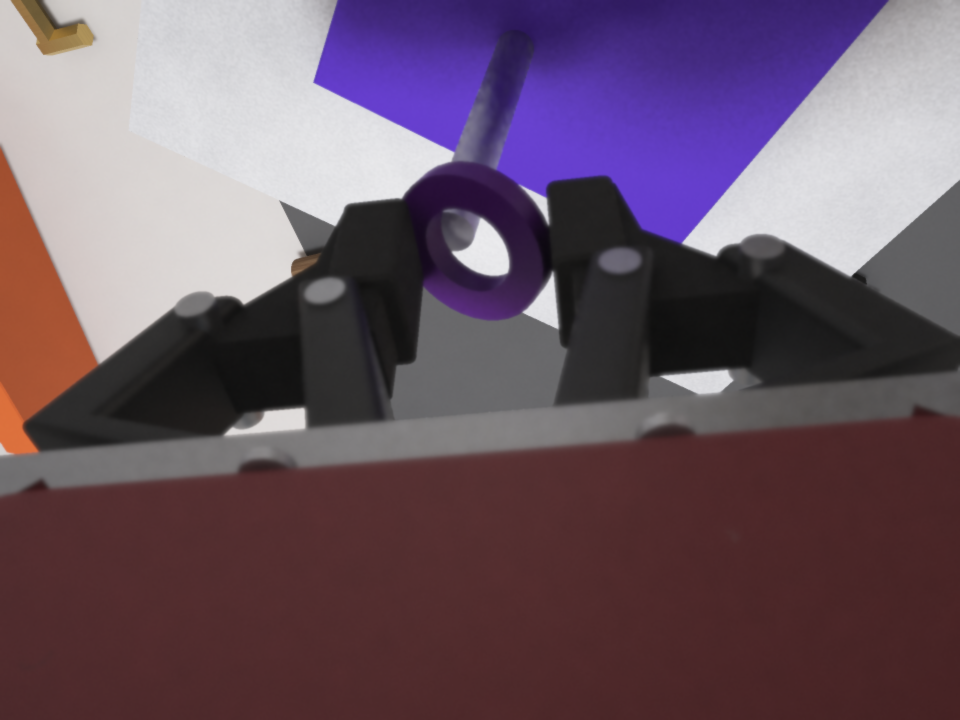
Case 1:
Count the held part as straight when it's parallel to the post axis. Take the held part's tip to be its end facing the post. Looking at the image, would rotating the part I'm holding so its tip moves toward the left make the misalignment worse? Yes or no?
No
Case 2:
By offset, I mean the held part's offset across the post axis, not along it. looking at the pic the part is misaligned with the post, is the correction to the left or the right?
to the left
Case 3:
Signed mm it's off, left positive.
-4.3 mm
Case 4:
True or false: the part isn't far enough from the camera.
True
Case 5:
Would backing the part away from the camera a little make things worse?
No
